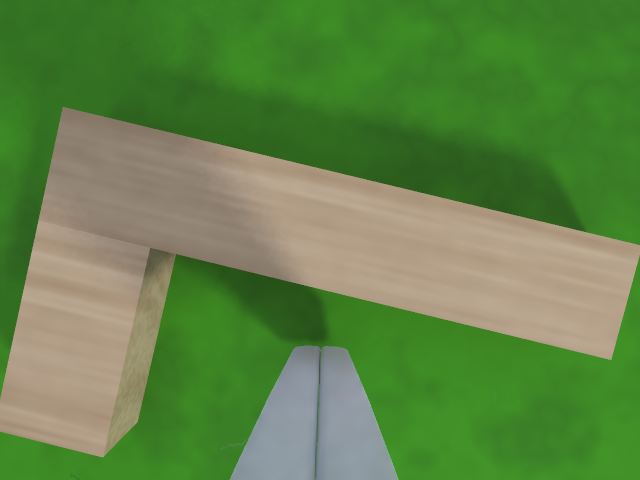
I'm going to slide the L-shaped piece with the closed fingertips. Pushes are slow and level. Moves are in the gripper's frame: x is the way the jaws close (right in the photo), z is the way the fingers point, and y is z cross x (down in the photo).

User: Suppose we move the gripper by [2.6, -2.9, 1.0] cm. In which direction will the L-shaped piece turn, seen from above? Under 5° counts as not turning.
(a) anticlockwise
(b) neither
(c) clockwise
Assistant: a

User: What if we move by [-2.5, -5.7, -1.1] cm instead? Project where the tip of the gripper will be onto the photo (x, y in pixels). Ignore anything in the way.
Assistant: [184, 125]

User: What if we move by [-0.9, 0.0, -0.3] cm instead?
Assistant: [284, 364]

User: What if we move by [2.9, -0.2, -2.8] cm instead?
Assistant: [473, 447]
